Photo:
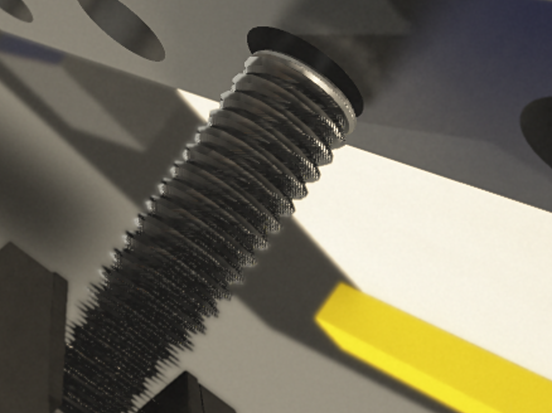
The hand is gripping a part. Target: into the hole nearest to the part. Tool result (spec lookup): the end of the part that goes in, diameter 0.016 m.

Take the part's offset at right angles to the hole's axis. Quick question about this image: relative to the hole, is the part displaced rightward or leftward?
It's displaced rightward.
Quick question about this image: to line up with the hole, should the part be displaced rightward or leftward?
It should be displaced leftward.
